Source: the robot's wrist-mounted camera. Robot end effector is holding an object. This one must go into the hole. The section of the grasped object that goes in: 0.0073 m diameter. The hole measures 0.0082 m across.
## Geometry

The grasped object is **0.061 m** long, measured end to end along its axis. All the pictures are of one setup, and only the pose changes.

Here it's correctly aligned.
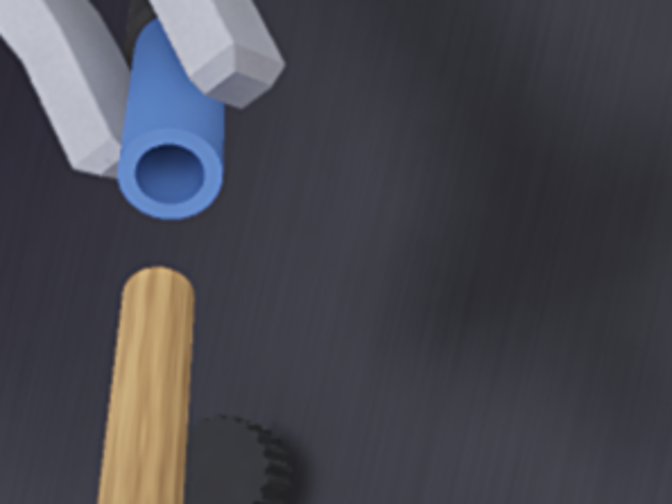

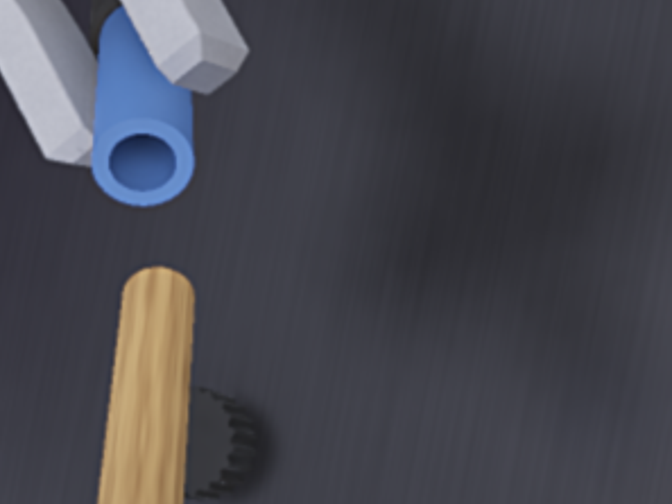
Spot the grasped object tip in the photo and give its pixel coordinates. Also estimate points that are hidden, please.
(158, 296)
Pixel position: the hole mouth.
(142, 163)

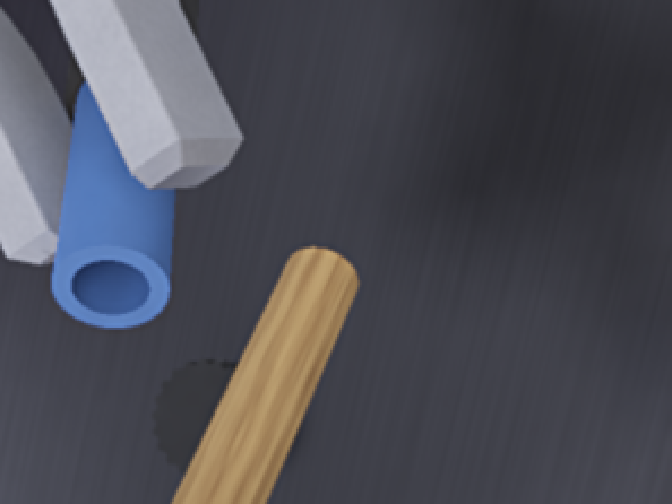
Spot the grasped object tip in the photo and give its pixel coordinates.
(322, 276)
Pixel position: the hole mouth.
(110, 288)
